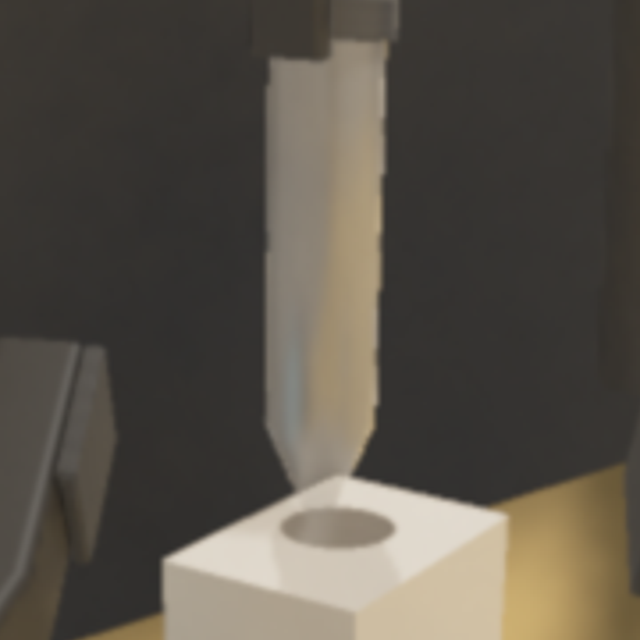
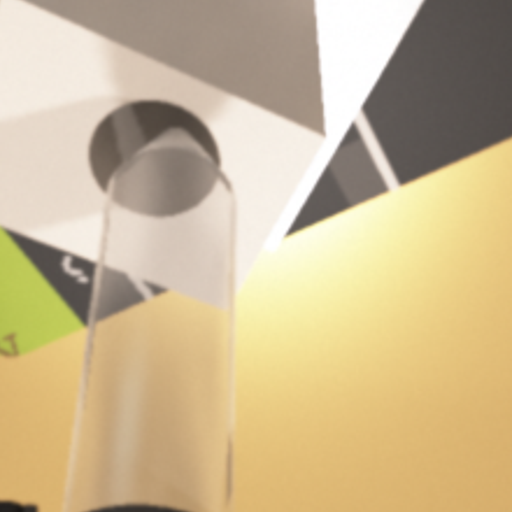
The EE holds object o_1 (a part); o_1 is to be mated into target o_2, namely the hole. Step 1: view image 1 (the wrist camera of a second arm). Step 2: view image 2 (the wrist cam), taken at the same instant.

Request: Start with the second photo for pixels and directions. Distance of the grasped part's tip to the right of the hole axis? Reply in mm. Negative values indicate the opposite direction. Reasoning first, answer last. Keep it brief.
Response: Tip at (176, 141), hole at (154, 161)
Gap along the axis ≈ 1.5 mm
Pushed straight in, it lands at (176, 137)
Its miss has a component of 20.1 px to the right
Scale that way ≈ 5.41 px/mm
Offset = 20.1 / 5.41 = 3.7 mm
Answer: +3.7

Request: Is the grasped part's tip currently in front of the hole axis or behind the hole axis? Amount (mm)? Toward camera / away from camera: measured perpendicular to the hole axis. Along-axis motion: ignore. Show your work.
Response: The second photo: tip at (176, 141), hole at (154, 161)
The first photo: tip at (318, 512), hole at (338, 527)
Let g be the gap along the axis, d the offset away from the second photo's camera, and s the offset to the right in the second photo
s ≈ 3.7 mm
In the second photo it looks -3.9 mm out along the axis: 0.54 g + 0.84 d - 0.01 s = -3.9
In the first photo it looks 3.2 mm out along the axis: 0.93 g - 0.09 d + 0.35 s = 3.2
Solving: g = 1.5 mm, d = -5.6 mm
Answer: In front, 5.6 mm

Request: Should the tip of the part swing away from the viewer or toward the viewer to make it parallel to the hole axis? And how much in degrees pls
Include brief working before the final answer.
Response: Tip at (176, 141)
50 mm back along its center line: (163, 317)
If it were straight, that would be at (163, 317)
The difference has a component of 0.0 px toward the viewer
At about 5.0 px/mm, that's 0.0 / 5.0 = 0.0 mm
Its rear end leans asin(0.0 / 50) = 0° that way
Answer: 0 degrees
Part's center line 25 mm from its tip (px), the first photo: (320, 401)
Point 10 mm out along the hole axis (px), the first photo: (339, 483)
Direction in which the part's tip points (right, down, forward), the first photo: [-0.06, 0.96, 0.28]
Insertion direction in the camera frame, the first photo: [-0.06, 0.96, 0.28]
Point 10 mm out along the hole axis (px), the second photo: (151, 191)
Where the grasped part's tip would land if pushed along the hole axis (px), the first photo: (317, 518)

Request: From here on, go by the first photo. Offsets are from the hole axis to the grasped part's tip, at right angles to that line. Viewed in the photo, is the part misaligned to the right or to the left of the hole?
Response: Left

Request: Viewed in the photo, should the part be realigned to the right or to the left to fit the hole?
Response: Right
